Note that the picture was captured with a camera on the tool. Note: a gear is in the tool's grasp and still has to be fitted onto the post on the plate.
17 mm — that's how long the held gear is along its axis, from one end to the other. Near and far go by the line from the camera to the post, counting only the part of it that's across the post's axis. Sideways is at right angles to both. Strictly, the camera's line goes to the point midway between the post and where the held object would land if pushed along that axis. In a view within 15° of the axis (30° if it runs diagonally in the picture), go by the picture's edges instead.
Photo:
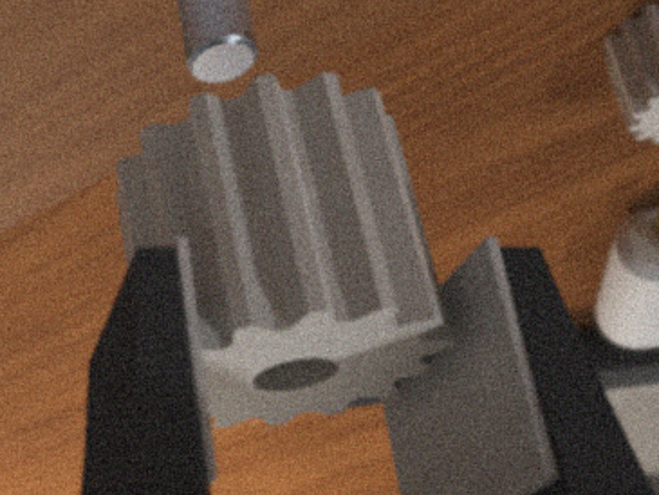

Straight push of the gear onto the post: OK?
No. Move the gear 0.6 mm left. Then push it straight on.
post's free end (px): (222, 63)
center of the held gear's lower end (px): (248, 159)
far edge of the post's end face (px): (226, 83)
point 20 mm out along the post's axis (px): (263, 297)
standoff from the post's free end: 8.8 mm
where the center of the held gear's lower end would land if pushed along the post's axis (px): (231, 61)
